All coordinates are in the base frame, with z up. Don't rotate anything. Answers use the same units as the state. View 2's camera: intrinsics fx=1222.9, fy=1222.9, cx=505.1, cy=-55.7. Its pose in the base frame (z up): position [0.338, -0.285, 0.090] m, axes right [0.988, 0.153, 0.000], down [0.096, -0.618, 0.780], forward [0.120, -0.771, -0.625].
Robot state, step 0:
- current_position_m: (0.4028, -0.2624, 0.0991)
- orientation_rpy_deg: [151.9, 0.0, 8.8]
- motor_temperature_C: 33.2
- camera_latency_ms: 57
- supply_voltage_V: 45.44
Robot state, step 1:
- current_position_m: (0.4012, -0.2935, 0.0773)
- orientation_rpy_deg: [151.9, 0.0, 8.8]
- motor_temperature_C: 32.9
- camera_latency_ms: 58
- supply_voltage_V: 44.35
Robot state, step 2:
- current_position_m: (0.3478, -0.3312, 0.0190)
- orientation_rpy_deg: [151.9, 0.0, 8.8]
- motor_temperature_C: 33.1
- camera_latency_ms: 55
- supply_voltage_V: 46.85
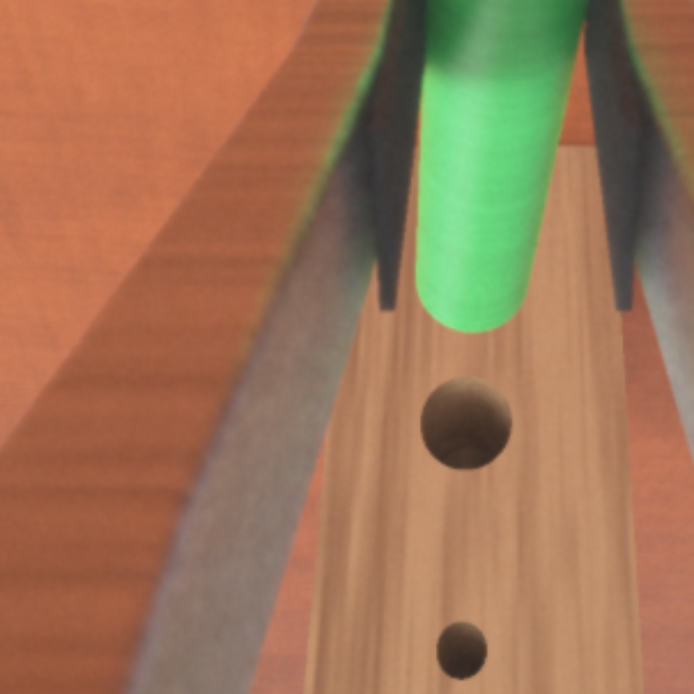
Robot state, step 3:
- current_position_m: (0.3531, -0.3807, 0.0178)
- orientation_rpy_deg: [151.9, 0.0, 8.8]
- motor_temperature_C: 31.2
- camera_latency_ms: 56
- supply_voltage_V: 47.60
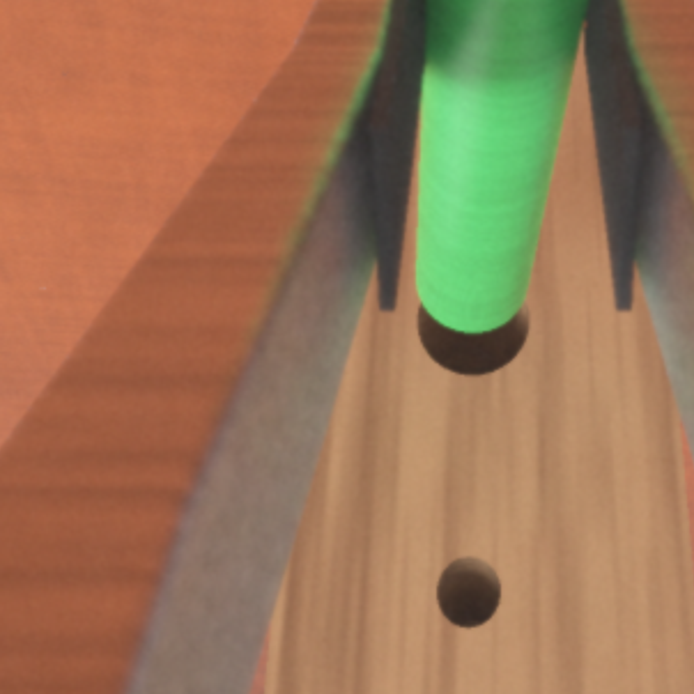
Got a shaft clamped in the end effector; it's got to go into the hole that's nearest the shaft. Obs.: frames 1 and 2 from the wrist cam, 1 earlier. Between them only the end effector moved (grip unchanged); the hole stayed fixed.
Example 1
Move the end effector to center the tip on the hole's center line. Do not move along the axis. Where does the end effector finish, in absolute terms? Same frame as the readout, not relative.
(0.3531, -0.3807, 0.0186)

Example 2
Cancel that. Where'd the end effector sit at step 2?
(0.3478, -0.3312, 0.0190)

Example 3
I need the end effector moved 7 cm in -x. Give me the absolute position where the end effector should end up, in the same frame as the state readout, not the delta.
(0.2831, -0.3807, 0.0178)
